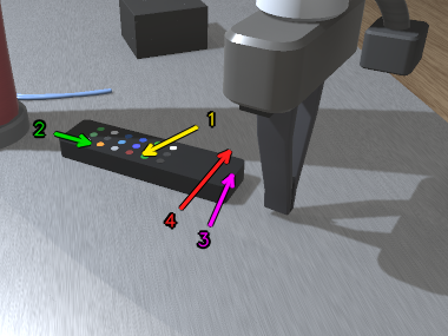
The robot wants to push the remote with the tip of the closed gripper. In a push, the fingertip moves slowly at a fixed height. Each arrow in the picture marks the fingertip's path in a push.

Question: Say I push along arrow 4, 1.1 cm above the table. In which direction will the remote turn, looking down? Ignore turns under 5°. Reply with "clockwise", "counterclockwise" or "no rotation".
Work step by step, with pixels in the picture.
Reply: The push goes from [181, 208] to [228, 151].
In the picture, it goes mostly up.
The center of mass is at [148, 157].
The push's line passes right of the center of mass.
Pushing up, right of the center of mass, turns it counterclockwise.
Answer: counterclockwise
